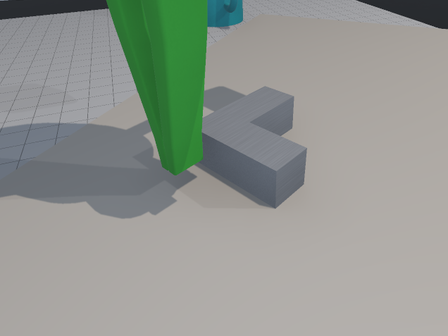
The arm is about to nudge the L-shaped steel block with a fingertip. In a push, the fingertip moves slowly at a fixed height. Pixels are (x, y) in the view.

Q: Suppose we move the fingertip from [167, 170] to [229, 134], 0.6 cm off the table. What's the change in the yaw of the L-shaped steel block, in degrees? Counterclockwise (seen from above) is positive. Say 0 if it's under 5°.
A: -38
